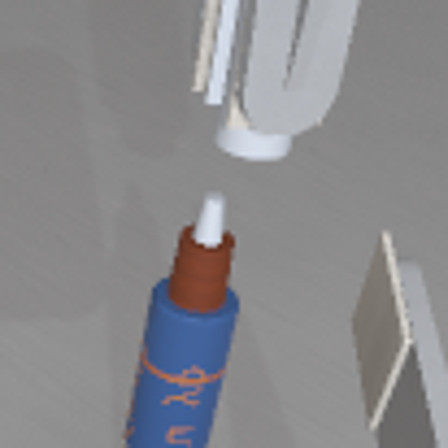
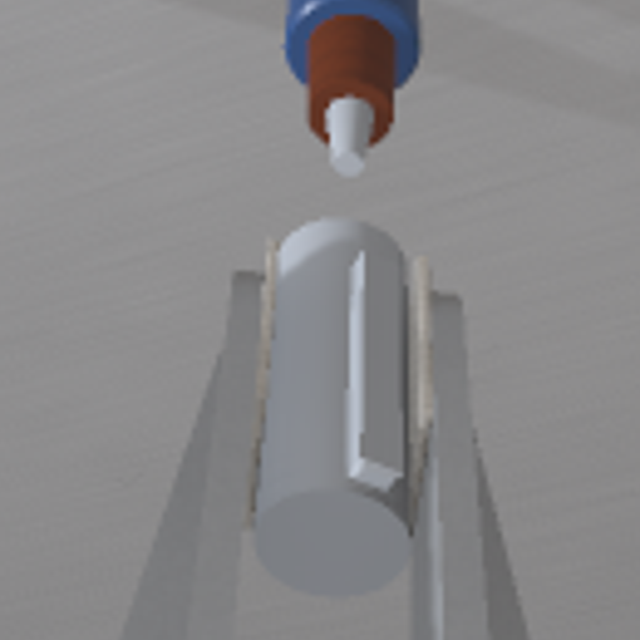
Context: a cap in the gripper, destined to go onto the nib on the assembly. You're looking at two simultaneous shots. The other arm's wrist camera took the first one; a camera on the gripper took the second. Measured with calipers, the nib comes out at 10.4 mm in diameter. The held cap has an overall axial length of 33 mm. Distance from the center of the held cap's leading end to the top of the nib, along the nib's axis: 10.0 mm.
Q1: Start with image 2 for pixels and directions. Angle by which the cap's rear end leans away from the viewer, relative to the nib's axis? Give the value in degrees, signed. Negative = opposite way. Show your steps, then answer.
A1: If it were straight, the cap would be seen about 43° from end-on
It's seen about 43° from end-on
Its rear end leans 43 - 43 = 0°
=> 0

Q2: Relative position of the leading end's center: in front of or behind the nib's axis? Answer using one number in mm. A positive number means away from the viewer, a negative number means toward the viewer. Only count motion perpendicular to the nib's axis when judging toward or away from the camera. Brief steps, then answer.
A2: Image 2: leading end at [341, 266], nib at [348, 164]
Image 1: leading end at [251, 143], nib at [215, 197]
Let g be the gap along the axis, d the offset away from image 2's camera, and s the offset to the right in image 2
s ≈ -0.4 mm
In image 2 it looks 10.0 mm out along the axis: 0.64 g + 0.77 d = 10.0
In image 1 it looks 4.2 mm across the axis (right is positive): 0.84 d - 0.54 s = 4.2
Solving: g = 9.9 mm, d = 4.7 mm
=> 4.7

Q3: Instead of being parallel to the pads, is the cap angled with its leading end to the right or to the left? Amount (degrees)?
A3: 0°

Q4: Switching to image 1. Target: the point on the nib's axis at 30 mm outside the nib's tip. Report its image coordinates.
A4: [245, 31]

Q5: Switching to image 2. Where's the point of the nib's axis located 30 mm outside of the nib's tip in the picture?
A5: [341, 386]

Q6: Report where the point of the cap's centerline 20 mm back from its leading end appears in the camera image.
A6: [336, 425]

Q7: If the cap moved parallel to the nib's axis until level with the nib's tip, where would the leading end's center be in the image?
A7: [343, 199]

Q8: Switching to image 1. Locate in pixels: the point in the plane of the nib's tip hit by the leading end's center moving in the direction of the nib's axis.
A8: [241, 195]
